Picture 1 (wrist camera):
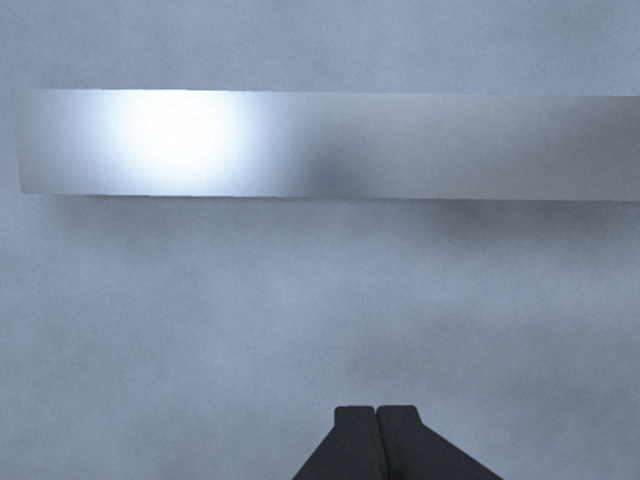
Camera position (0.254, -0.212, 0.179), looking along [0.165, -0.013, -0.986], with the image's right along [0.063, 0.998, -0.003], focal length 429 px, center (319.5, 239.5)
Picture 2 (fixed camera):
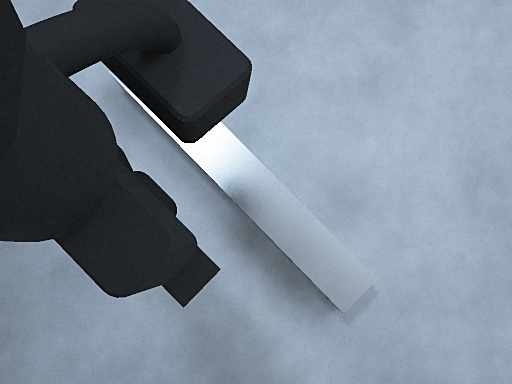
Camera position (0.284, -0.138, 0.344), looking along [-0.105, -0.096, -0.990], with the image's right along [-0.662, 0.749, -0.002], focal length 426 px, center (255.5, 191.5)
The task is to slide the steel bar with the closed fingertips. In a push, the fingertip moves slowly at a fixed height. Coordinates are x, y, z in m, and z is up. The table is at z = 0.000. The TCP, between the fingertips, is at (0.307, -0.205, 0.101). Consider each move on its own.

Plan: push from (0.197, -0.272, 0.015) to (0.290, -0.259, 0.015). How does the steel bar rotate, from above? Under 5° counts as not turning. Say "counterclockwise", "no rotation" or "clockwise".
counterclockwise

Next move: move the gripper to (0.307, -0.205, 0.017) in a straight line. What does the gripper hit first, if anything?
Nothing

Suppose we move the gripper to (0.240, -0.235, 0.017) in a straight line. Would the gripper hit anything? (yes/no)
yes

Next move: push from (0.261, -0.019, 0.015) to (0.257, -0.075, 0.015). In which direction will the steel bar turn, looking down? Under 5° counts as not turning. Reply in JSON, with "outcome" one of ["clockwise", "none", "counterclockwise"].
{"outcome": "none"}

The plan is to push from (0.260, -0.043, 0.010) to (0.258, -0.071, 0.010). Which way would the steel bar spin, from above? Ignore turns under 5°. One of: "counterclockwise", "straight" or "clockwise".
straight

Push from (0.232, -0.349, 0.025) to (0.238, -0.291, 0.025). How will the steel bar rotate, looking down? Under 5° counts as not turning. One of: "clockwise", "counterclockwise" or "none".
none

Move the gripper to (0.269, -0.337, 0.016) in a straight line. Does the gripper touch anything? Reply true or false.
false

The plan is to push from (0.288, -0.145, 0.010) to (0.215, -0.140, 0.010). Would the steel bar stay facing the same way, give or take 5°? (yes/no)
no

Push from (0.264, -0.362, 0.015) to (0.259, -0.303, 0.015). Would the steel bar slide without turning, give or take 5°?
Yes.

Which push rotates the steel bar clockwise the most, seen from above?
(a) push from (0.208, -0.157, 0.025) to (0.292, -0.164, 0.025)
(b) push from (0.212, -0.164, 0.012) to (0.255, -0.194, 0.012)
(a)
